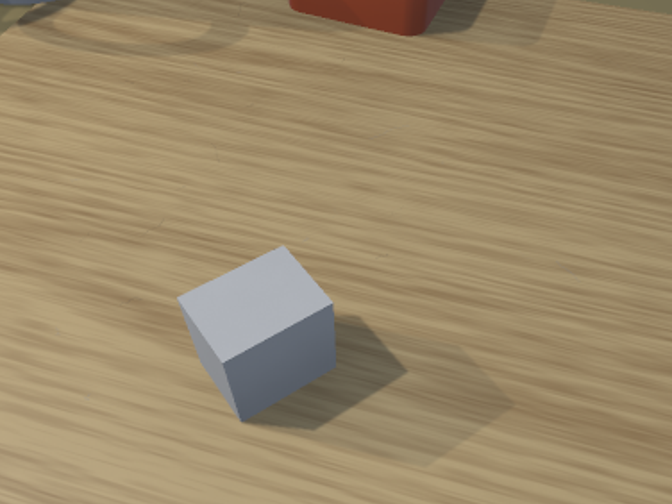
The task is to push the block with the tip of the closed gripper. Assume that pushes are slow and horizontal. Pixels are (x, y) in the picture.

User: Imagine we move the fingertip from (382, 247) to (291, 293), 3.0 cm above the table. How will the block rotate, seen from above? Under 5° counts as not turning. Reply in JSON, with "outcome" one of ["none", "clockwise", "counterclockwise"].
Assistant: {"outcome": "none"}
